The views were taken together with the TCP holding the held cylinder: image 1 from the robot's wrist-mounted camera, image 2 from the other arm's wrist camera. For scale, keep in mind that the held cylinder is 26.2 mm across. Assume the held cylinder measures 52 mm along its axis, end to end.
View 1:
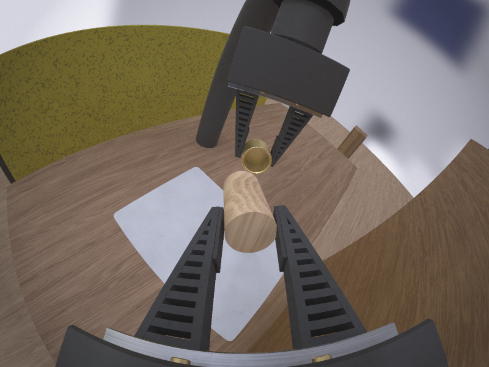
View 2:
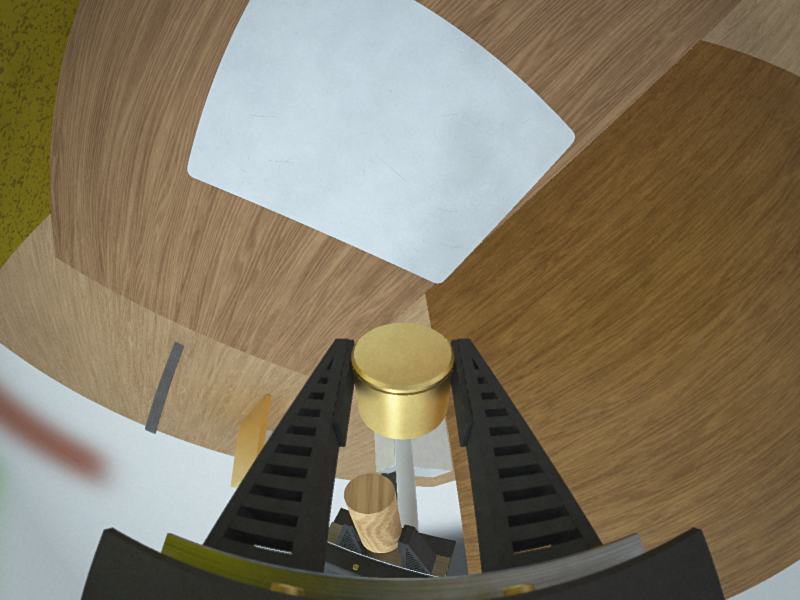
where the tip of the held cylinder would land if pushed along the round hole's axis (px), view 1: (242, 152)
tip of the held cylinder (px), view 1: (241, 187)
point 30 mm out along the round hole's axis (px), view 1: (258, 175)
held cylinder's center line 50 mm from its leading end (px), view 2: (381, 534)
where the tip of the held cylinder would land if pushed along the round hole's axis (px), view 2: (354, 415)
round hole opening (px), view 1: (256, 161)
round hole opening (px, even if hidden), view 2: (402, 403)
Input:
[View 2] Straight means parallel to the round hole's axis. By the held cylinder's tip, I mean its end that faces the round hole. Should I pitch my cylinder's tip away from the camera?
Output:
No.
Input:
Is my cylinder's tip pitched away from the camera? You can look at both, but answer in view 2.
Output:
Yes.
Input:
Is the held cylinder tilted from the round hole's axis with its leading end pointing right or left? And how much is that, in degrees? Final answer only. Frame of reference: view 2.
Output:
left, 3°
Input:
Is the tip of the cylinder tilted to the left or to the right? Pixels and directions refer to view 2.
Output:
The tip is tilted to the left.
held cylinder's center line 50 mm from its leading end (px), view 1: (250, 231)
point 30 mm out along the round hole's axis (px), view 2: (402, 447)
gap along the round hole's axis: 65.9 mm
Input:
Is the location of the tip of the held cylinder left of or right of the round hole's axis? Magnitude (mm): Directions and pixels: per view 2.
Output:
left, 17.5 mm
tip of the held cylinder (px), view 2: (369, 492)
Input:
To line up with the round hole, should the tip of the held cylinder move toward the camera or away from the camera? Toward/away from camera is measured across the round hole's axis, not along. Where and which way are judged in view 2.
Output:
away
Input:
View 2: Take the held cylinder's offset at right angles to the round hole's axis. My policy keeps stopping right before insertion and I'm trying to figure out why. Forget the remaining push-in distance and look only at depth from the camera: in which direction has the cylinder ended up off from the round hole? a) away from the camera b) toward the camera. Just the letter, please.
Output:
b
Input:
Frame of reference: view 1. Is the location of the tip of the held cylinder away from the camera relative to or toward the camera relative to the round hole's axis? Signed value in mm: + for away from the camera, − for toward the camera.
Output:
-11.2
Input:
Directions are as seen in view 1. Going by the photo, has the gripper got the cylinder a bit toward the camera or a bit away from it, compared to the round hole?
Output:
A bit toward the camera, 11.2 mm.
